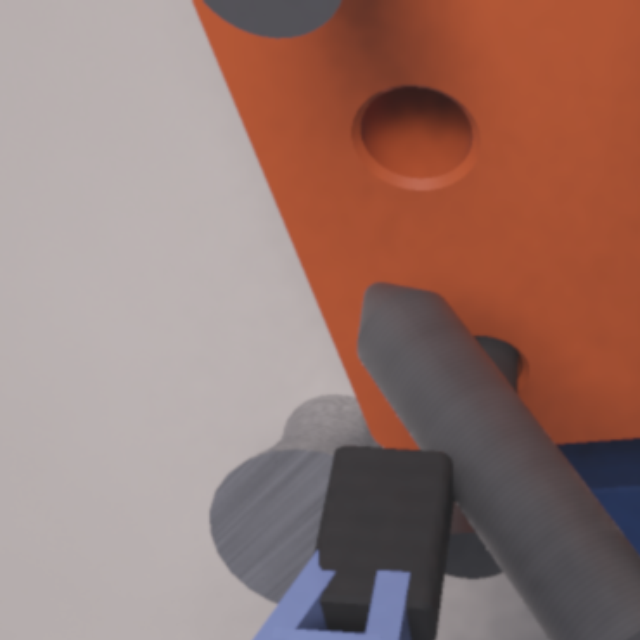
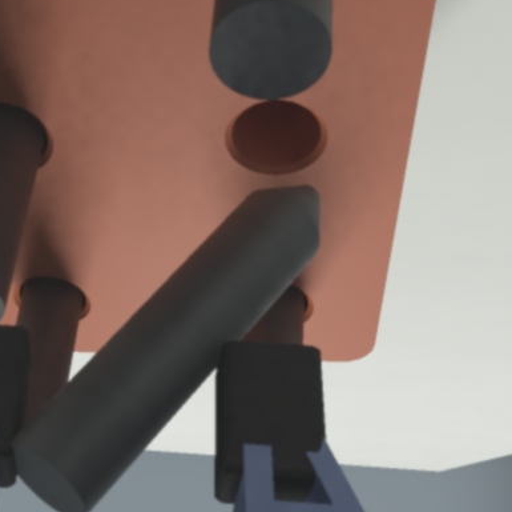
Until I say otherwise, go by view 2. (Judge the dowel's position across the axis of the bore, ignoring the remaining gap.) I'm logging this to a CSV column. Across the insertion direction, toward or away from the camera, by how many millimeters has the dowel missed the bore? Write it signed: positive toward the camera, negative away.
6.2

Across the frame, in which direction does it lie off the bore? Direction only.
right

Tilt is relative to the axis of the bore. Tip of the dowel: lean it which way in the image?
Left
